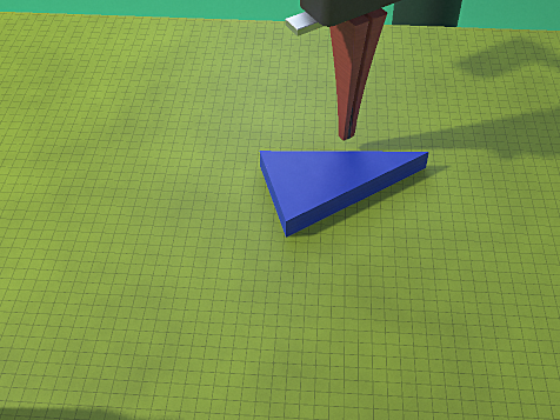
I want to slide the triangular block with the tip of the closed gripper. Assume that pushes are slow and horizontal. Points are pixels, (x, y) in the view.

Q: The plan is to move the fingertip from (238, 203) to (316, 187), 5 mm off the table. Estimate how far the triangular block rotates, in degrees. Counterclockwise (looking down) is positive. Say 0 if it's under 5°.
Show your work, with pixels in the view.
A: In the view, it goes mostly right.
The center of mass is at (325, 181).
The push's line passes through the center of mass.
Pushing right, through the center of mass, slides it with almost no turn.
Answer: 0
